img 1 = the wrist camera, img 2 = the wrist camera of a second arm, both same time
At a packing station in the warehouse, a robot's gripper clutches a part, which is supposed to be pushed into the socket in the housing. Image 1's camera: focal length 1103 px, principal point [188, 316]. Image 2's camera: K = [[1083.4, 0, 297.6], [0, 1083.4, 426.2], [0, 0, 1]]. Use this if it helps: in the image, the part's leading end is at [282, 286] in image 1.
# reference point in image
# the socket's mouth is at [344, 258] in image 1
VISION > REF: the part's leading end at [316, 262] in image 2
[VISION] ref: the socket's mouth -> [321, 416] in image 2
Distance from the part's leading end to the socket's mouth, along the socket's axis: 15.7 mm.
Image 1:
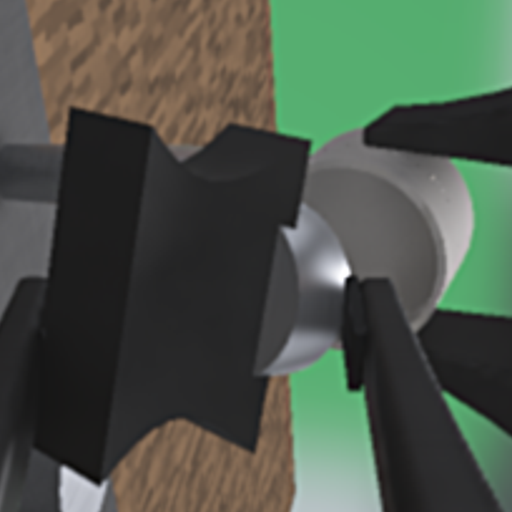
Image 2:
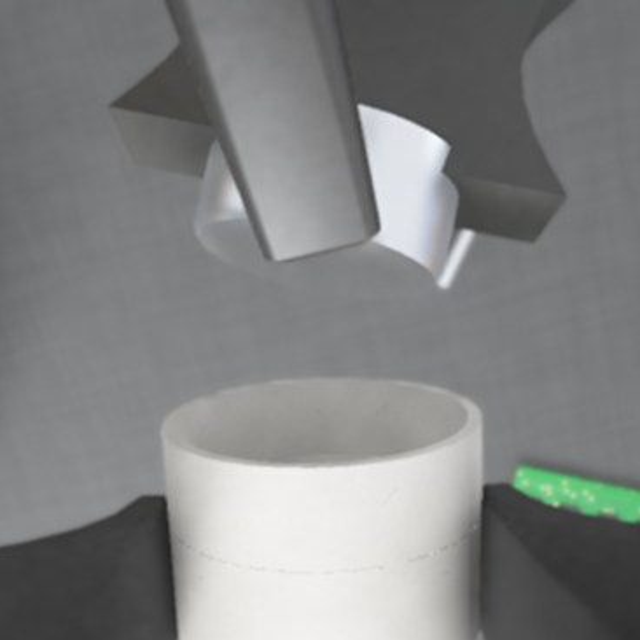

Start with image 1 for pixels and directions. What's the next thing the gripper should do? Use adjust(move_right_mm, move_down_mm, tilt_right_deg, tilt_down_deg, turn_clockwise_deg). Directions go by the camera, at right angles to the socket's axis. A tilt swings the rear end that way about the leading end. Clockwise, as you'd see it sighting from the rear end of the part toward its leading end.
adjust(5.5, 0.1, 23, 14, 0)
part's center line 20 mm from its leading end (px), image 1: [192, 290]
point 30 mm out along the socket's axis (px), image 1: [287, 326]
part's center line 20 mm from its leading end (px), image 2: [353, 88]
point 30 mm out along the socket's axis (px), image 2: [310, 126]
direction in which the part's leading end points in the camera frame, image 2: [-0.20, 0.97, -0.11]
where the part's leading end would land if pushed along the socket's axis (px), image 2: [321, 402]
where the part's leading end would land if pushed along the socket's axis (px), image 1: [312, 253]
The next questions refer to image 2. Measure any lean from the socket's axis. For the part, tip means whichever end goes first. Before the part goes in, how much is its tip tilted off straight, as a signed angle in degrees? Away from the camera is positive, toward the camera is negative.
-24°
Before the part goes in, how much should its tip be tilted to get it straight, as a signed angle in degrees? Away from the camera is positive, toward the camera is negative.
+24°
